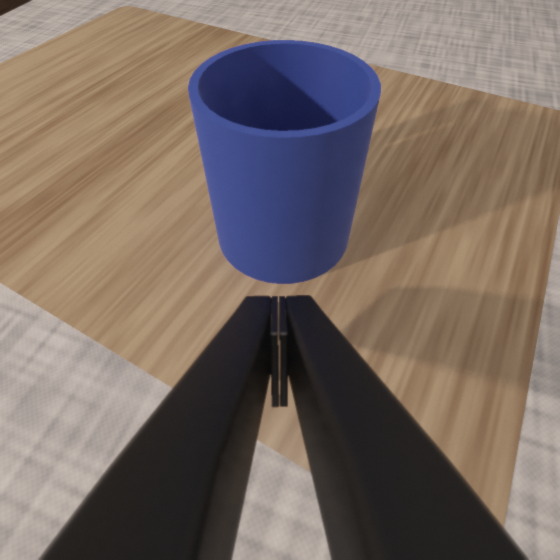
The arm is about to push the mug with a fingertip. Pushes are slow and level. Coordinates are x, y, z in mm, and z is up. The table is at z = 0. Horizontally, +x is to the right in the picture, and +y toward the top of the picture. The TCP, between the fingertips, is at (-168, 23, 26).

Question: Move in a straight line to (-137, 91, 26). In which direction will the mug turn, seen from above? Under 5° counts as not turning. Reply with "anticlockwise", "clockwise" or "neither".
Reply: anticlockwise

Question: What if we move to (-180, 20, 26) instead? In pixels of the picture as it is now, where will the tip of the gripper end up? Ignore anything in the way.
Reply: (245, 330)

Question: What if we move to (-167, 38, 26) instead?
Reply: (282, 290)

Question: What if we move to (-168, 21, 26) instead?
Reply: (278, 330)
